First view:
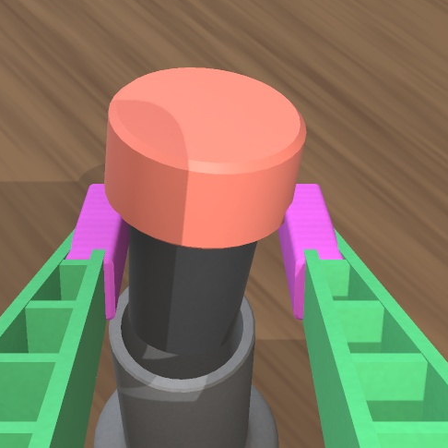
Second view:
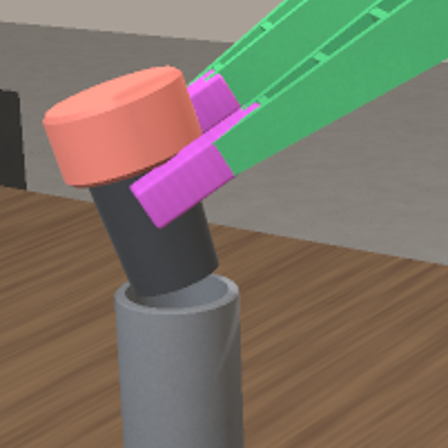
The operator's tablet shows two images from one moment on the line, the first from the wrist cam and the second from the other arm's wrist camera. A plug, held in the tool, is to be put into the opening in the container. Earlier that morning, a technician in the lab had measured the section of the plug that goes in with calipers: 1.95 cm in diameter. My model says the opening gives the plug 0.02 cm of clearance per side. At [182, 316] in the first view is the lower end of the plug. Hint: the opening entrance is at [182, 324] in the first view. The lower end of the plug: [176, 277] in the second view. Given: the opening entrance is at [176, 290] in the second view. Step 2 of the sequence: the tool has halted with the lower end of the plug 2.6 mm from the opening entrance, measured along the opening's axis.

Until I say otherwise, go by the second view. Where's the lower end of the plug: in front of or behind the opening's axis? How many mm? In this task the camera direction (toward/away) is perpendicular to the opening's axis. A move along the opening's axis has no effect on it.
0.1 mm behind

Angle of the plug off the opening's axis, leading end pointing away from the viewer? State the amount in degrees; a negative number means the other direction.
-3

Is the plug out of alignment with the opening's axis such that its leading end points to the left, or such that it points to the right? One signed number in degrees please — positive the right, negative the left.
16

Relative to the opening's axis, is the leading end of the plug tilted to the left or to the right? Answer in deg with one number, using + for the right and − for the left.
16
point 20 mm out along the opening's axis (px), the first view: [179, 251]
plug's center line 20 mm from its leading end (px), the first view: [195, 216]
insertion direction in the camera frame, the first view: [0.00, 0.63, 0.78]
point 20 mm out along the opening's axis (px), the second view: [171, 189]
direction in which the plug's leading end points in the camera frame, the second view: [0.34, 0.90, 0.28]
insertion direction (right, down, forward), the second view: [0.06, 0.93, 0.36]
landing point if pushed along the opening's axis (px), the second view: [176, 290]
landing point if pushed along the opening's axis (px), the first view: [182, 324]

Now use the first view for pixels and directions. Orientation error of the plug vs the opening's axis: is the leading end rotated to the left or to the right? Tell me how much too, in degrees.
7 degrees left

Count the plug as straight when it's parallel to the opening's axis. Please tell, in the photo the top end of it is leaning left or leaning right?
right
